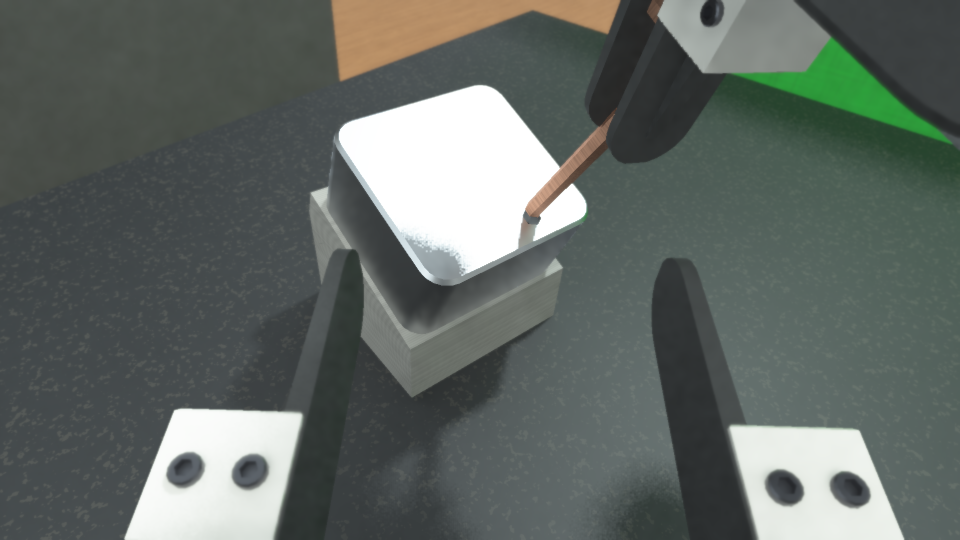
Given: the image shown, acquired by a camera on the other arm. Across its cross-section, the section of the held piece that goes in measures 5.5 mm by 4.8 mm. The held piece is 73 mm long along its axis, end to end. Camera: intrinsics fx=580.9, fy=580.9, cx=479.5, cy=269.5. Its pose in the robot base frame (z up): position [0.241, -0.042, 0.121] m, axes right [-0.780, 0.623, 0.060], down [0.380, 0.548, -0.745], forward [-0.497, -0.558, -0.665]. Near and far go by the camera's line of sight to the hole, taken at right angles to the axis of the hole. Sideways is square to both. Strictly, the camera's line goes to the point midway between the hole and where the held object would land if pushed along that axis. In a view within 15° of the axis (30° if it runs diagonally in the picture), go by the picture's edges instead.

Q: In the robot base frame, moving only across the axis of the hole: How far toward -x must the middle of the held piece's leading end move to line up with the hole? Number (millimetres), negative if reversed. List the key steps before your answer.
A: Move to the right ≈ 1.0 mm, along [-0.44, 0.83, -0.33]
Move further from the camera ≈ -1.8 mm, along [-0.90, -0.41, 0.16]
x: 1.0 × -0.44 + -1.8 × -0.9 = 1.2 mm
Answer: -1.2
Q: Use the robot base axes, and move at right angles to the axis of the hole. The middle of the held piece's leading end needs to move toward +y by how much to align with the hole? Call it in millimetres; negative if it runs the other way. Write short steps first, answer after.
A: Move to the right ≈ 1.0 mm, along [-0.44, 0.83, -0.33]
Move further from the camera ≈ -1.8 mm, along [-0.90, -0.41, 0.16]
y: 1.0 × 0.83 + -1.8 × -0.41 = 1.6 mm
Answer: 1.6
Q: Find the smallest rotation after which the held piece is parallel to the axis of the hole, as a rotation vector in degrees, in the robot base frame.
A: [8, 1, 0]
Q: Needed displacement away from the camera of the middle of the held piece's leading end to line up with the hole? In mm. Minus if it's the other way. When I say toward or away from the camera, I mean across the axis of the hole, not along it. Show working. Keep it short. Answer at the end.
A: Leading end at (532, 210), hole at (532, 216)
Gap along the axis ≈ 0.5 mm
Pushed straight in, it lands at (531, 211)
Its miss has a component of 4.5 px further from the camera
Scale that way ≈ 2.48 px/mm
Offset = 4.5 / 2.48 = 1.8 mm
Answer: -1.8
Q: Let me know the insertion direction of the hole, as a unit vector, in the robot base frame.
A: [0.00, -0.37, -0.93]
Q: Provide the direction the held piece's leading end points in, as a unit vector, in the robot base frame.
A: [0.01, -0.50, -0.86]
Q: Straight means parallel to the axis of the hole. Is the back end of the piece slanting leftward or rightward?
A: It slants rightward.
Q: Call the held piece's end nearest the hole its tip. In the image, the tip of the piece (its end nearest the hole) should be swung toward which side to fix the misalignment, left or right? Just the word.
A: right
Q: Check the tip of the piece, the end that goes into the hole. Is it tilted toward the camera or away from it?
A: Away from it
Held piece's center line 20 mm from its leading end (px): (564, 176)
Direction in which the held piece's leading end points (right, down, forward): [-0.37, 0.37, 0.85]
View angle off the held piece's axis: 40°
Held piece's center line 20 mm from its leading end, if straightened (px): (558, 168)
